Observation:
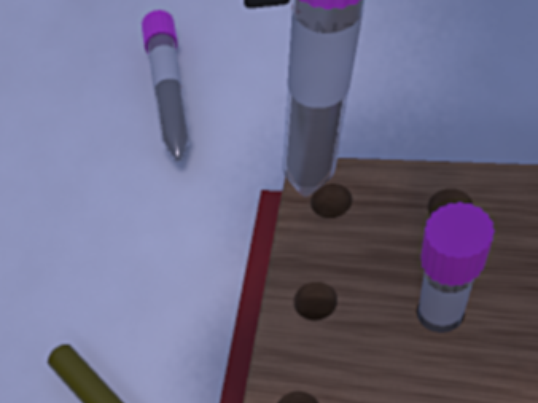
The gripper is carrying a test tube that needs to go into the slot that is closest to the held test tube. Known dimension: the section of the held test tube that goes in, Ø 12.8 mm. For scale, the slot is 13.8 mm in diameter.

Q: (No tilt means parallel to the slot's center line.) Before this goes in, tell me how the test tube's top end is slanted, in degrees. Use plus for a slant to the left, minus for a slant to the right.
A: -7°
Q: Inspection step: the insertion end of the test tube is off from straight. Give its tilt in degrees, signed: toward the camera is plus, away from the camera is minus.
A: -3°
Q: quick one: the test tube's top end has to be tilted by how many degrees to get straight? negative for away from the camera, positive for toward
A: -3°
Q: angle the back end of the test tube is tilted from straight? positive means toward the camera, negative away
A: +3°
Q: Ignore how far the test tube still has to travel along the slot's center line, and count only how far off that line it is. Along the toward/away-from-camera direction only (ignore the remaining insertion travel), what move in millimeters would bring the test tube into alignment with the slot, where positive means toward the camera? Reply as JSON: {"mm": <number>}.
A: {"mm": 5.8}
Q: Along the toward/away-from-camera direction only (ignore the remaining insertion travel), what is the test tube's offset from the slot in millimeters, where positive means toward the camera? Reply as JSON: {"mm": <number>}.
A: {"mm": -5.8}
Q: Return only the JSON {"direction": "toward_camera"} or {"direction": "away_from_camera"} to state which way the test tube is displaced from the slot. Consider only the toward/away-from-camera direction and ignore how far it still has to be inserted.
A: {"direction": "away_from_camera"}
